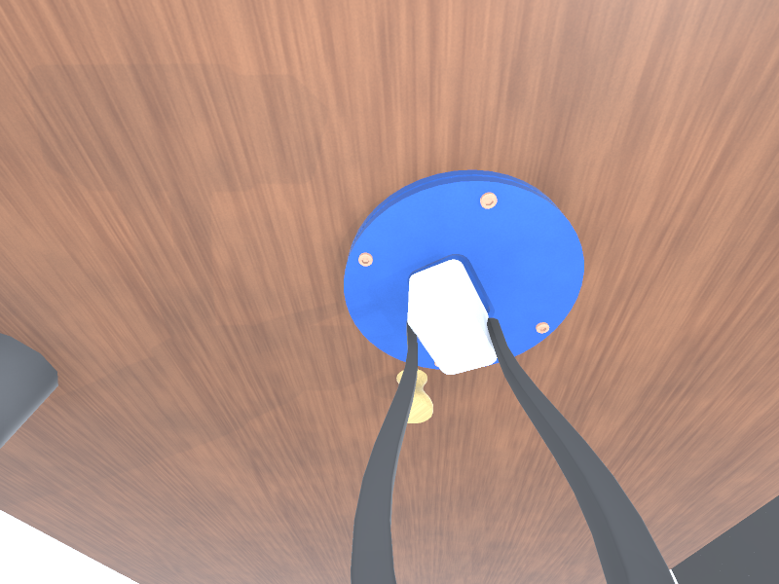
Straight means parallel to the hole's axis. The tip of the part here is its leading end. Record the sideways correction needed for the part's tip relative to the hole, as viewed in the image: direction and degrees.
Left, 2°

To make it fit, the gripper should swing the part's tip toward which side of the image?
Left

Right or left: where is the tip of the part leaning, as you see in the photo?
right

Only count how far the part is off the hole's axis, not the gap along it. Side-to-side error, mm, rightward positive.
-1 mm

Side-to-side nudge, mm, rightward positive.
1 mm

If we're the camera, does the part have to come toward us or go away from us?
away from us

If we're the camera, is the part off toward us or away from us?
toward us

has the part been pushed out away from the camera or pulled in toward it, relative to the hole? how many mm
pulled in toward the camera, 6 mm

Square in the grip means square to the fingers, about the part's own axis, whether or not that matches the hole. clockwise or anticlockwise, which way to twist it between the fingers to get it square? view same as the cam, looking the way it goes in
clockwise
